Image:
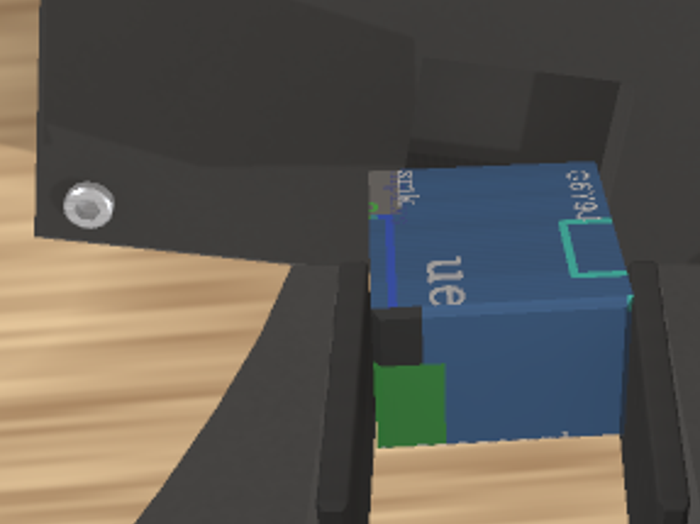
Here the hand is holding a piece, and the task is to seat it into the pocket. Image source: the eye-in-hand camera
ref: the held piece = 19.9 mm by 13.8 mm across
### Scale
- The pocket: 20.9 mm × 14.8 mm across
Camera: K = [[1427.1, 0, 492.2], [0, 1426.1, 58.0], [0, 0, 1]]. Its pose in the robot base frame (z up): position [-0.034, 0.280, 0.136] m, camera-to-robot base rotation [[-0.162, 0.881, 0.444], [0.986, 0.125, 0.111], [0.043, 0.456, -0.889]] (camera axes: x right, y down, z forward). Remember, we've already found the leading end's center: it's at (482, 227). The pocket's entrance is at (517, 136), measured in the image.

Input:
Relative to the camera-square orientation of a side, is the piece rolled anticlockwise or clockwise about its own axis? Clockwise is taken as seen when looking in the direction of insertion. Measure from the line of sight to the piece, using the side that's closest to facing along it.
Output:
clockwise
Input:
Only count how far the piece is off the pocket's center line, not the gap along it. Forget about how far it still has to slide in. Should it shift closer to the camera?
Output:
Yes
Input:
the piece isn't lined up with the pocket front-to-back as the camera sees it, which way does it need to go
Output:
forward, toward the camera
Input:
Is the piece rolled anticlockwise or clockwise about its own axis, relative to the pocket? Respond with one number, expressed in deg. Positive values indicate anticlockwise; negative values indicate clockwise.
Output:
9
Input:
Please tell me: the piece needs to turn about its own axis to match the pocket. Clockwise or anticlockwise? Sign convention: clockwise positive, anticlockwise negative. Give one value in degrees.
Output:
9
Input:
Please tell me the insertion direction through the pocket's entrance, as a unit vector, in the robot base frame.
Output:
[0.00, 0.00, -1.00]
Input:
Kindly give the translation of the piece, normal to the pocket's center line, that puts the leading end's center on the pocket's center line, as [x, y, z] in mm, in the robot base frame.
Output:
[-2.4, 3.6, 0.0]
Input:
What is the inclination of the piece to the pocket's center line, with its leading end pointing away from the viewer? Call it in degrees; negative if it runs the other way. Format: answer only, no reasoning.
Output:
0
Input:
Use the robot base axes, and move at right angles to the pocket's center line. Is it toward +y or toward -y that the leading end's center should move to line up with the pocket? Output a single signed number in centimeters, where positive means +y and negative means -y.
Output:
0.36
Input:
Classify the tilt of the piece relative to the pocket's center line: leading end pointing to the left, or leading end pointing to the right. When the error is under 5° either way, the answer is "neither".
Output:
neither
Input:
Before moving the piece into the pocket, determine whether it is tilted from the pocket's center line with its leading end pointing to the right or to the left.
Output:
left
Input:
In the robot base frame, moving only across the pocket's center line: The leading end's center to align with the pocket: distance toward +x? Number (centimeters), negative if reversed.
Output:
-0.24
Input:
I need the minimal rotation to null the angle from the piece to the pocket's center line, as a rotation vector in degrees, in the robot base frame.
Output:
[2, 0, 0]
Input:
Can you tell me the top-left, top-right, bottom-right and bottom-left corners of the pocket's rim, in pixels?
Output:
(422, 57), (637, 84), (607, 211), (401, 188)
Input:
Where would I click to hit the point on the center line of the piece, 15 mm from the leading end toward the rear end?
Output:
(496, 332)
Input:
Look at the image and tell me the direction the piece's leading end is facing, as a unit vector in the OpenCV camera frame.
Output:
[-0.09, -0.46, 0.88]
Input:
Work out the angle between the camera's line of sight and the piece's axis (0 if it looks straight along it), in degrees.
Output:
34
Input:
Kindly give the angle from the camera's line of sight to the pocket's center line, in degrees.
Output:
31
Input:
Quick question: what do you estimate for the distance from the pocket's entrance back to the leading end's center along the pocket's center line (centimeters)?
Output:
1.30
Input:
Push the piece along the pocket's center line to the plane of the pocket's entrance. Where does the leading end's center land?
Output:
(477, 153)
